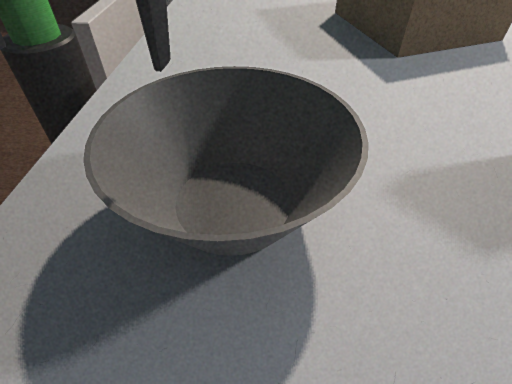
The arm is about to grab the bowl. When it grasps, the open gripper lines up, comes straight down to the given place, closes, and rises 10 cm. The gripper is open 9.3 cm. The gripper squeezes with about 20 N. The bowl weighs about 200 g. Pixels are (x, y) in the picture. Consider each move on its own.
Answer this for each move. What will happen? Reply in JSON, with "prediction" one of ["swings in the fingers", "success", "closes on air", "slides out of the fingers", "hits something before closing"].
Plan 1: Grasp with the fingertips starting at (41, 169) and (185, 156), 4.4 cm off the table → {"prediction": "swings in the fingers"}
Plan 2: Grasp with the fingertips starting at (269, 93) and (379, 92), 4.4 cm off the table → {"prediction": "hits something before closing"}
